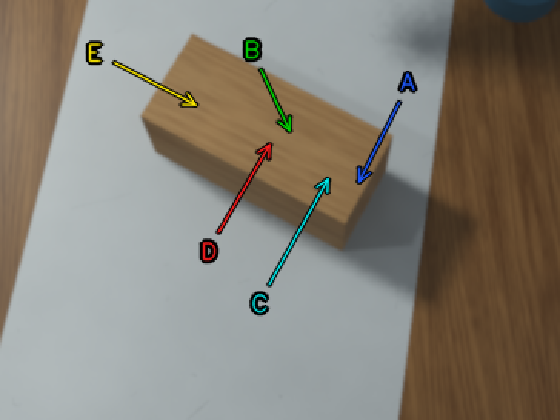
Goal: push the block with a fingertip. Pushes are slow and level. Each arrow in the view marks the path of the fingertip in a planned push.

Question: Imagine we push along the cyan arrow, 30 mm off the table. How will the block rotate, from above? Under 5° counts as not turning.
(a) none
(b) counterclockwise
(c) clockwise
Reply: b
